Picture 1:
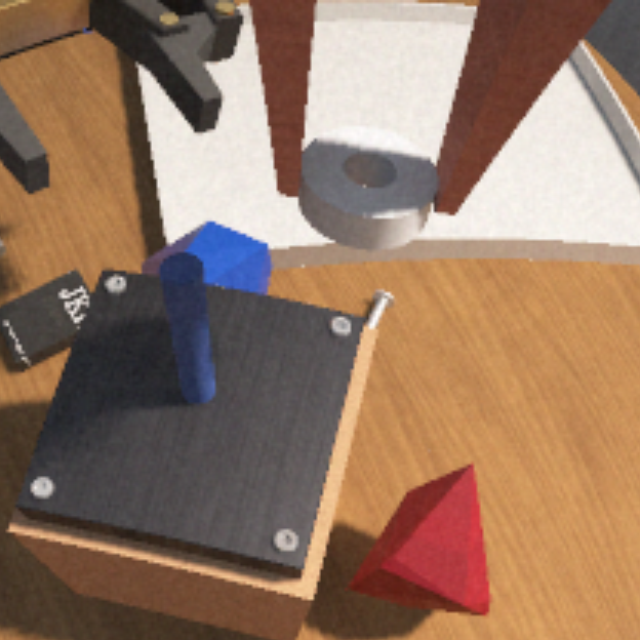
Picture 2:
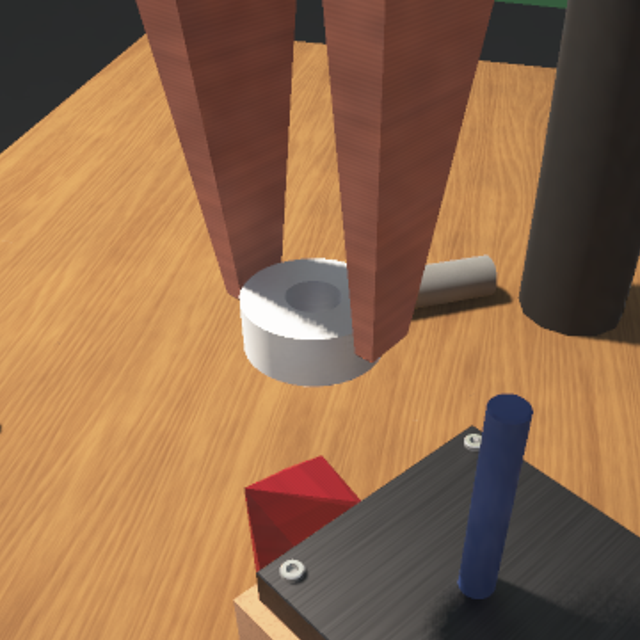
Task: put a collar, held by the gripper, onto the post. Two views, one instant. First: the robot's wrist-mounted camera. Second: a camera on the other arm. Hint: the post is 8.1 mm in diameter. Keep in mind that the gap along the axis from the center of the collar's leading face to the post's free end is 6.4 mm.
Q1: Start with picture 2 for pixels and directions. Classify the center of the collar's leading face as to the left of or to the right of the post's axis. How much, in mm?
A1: left, 33.9 mm
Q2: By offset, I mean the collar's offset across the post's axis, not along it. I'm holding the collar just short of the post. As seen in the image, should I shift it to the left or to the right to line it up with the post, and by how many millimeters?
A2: To the right, 33.9 mm
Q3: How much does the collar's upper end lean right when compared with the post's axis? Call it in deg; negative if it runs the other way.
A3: 0
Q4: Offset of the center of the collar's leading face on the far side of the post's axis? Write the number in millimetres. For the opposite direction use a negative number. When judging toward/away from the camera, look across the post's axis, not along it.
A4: 5.0
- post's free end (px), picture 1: (181, 267)
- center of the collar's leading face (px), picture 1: (363, 203)
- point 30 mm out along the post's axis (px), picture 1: (164, 154)
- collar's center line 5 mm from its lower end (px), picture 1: (366, 186)
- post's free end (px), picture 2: (510, 406)
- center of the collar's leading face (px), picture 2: (315, 343)
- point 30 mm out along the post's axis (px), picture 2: (539, 250)
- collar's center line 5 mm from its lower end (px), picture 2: (314, 319)
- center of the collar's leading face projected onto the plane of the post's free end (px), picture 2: (315, 373)
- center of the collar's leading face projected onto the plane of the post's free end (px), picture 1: (358, 224)
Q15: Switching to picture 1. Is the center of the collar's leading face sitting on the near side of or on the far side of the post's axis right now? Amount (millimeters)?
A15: far side, 12.7 mm
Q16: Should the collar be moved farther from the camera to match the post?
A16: No
